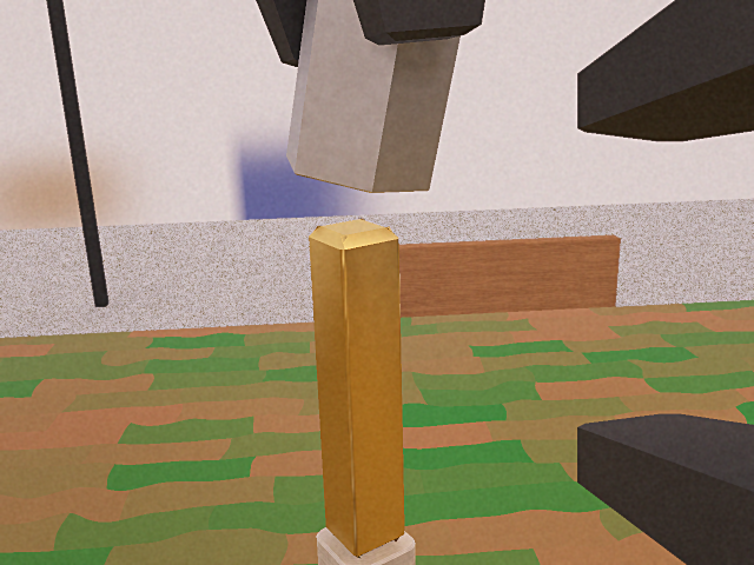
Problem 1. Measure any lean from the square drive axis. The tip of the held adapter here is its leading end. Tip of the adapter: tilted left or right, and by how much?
Left by 11°
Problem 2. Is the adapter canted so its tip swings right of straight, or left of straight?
Left
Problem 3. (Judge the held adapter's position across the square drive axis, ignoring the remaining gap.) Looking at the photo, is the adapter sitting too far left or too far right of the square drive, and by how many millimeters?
Too far right, 1 mm
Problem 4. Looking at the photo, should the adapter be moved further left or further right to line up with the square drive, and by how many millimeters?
Further left, 1 mm
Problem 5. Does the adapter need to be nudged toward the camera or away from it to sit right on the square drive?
Toward it
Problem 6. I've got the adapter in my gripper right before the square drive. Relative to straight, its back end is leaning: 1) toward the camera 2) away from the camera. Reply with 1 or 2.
1
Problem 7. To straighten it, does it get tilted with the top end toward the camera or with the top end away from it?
Top away
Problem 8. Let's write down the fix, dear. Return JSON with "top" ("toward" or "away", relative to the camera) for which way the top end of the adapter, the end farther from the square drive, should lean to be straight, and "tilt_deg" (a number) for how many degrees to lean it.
{"top": "away", "tilt_deg": 2}
